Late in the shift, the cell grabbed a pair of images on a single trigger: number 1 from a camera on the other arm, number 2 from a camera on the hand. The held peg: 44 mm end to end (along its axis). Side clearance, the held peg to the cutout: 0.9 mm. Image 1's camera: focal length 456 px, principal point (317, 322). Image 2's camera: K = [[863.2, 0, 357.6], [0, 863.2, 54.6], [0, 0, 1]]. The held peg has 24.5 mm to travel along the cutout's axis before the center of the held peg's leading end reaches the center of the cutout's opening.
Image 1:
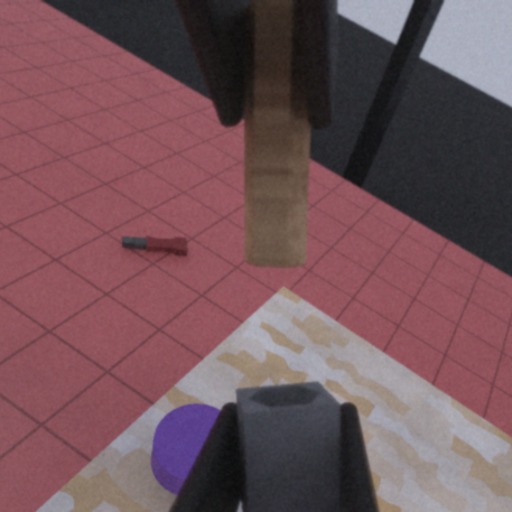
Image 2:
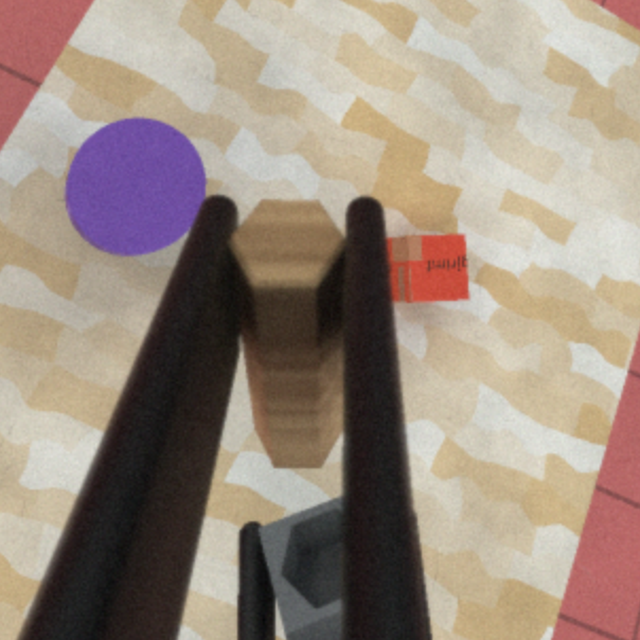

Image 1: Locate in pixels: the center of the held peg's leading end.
(274, 264)

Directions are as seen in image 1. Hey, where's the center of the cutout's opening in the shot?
(284, 395)

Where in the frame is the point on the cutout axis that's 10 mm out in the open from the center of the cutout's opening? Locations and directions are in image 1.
(283, 343)

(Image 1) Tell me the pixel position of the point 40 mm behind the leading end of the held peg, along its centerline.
(278, 35)

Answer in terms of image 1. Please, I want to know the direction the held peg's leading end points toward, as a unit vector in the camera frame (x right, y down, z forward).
[-0.04, 0.97, 0.24]

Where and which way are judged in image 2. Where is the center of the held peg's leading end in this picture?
(299, 430)

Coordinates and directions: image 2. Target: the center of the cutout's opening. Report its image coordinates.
(326, 556)

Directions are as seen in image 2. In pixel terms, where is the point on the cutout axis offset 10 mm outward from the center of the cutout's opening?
(321, 525)

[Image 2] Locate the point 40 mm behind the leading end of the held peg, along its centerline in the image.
(288, 263)

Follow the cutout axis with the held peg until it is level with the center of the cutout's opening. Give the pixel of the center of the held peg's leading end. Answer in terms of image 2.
(313, 512)

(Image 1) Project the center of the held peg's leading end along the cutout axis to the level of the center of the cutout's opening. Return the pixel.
(278, 386)

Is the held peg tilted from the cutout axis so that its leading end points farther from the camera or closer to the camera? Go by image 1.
Farther

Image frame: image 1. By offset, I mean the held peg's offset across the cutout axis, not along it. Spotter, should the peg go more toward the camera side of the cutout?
Yes

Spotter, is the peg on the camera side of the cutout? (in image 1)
No

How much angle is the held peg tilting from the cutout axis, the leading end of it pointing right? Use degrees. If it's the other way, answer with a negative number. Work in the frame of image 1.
-3

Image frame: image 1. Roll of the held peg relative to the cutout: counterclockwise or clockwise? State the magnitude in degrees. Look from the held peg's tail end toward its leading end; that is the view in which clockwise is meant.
Clockwise, 20°

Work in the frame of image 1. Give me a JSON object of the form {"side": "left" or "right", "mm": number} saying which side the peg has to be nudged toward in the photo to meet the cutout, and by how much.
{"side": "right", "mm": 1.1}

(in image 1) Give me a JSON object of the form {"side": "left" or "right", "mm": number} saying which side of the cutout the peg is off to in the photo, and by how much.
{"side": "left", "mm": 1.1}

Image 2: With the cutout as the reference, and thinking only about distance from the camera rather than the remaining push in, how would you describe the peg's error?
Further from the camera than the target

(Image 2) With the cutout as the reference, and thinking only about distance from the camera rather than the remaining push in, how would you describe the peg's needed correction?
Closer to the camera

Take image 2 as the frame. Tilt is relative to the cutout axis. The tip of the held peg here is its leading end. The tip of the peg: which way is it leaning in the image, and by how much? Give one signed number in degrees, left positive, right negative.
3°
